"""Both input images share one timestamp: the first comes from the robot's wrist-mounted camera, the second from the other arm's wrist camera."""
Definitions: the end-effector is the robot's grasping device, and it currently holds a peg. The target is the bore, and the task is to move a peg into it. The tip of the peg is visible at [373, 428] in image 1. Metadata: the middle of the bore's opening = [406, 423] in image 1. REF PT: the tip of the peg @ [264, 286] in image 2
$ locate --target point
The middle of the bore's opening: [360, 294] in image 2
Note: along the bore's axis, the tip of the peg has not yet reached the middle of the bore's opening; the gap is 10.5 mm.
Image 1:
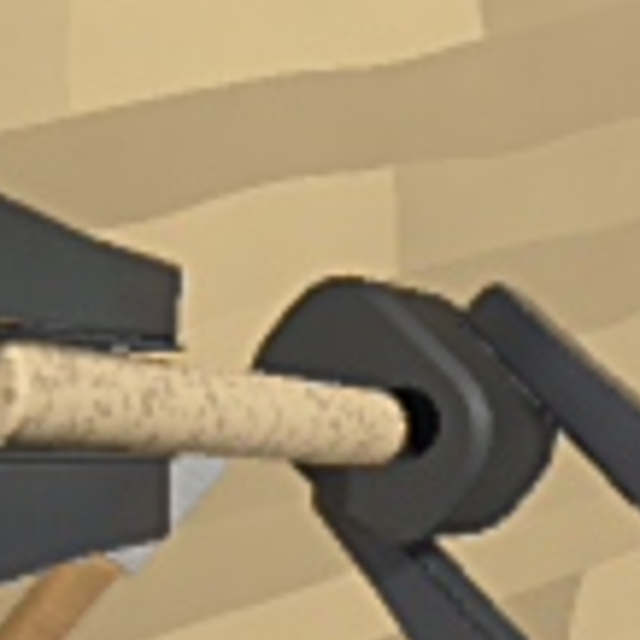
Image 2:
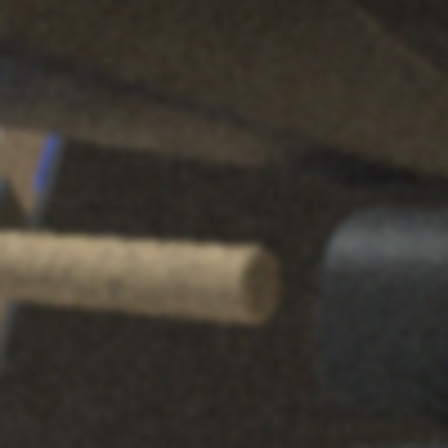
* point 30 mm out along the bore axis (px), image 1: [263, 417]
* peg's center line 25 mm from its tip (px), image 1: [249, 415]
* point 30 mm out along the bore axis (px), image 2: [127, 285]
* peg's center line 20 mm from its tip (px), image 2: [116, 274]
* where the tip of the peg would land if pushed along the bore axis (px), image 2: [353, 289]
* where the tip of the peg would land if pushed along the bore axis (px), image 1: [417, 429]
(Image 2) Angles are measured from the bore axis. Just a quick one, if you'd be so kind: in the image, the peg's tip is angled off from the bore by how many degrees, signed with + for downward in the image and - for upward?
+2°
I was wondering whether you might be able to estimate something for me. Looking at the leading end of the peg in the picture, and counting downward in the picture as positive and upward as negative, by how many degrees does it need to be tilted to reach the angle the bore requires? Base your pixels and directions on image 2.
-2°
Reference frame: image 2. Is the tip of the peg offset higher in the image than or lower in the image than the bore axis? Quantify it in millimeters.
0.4 mm higher
